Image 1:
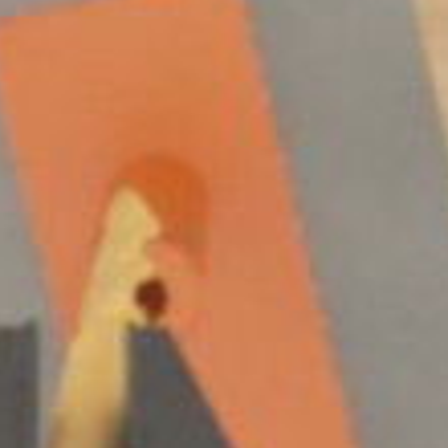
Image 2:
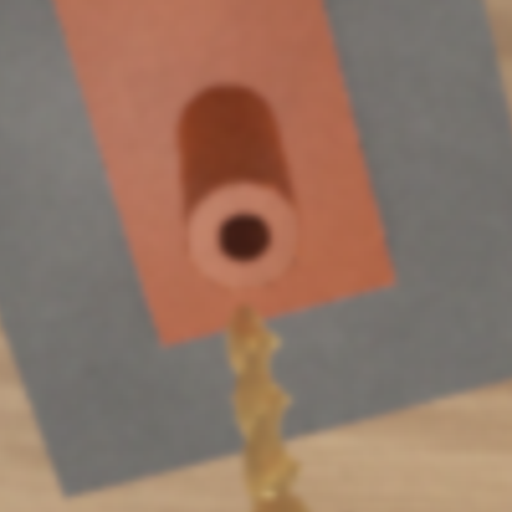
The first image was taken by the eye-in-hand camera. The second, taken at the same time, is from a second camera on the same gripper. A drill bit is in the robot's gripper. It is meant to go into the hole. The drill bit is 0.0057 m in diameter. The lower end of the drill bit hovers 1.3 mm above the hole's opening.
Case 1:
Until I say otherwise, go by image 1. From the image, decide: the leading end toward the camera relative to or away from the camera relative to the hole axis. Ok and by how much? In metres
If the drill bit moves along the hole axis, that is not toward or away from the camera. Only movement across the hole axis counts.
toward, 0.0096 m
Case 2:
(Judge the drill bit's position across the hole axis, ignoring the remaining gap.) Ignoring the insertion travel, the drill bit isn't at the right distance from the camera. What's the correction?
Move it farther from the camera.
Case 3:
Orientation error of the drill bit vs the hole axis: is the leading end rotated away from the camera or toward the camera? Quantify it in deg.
0°
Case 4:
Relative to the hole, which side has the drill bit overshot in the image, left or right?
Left
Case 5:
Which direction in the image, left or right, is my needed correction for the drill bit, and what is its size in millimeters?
Right, 2.3 mm
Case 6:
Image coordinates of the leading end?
[135, 212]
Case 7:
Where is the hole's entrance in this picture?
[141, 299]
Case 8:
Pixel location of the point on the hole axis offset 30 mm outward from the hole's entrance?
[122, 405]
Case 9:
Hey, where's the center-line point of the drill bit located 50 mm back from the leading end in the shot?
[98, 387]
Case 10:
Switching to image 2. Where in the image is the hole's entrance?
[244, 237]
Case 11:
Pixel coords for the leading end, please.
[250, 323]
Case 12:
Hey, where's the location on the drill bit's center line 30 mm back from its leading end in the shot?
[269, 451]
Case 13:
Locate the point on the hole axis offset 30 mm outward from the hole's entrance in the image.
[262, 354]
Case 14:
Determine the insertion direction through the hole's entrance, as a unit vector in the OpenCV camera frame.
[-0.09, -0.30, 0.95]
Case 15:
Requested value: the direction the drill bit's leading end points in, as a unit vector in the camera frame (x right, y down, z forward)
[-0.09, -0.30, 0.95]
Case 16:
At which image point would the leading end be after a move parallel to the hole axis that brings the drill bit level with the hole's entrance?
[249, 318]
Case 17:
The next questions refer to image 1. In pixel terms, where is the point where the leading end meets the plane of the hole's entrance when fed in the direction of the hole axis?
[136, 209]
